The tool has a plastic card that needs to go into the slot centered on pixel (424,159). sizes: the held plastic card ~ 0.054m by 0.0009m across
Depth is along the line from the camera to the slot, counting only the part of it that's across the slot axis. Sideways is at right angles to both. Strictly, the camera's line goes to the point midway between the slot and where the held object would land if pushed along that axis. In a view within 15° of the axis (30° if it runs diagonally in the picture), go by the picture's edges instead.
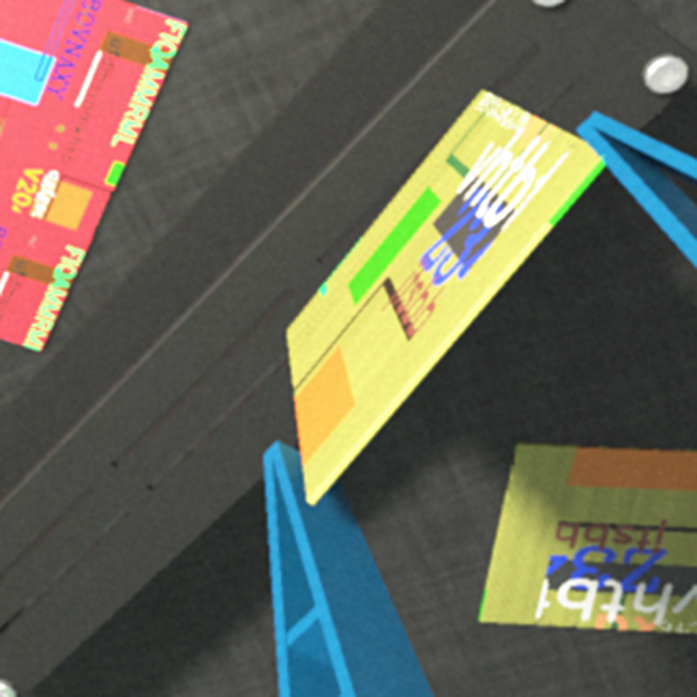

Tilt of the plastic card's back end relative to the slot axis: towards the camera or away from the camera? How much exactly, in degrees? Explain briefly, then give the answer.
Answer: Tip at (383, 215)
50 mm back along its center line: (417, 274)
If it were straight, that would be at (462, 374)
The difference has a component of 98.3 px towards the camera
At about 5.88 px/mm, that's 98.3 / 5.88 = 16.7 mm
Its back end leans asin(16.7 / 50) = 20° that way, so its tip points away from the camera
=> 20° towards
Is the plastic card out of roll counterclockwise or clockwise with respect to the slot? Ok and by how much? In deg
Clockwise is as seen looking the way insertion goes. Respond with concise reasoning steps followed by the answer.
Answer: Across its tip, its midline runs from (293, 325) to (479, 98)
Matched to the slot, that would run from (286, 320) to (486, 103)
So it's rolled about 3° counterclockwise
=> 3° counterclockwise
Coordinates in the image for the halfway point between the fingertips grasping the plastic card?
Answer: (446, 313)
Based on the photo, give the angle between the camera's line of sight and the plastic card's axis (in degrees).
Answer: 11
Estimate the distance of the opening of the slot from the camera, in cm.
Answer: 27.6 cm
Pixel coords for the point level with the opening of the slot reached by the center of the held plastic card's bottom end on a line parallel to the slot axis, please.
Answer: (366, 181)
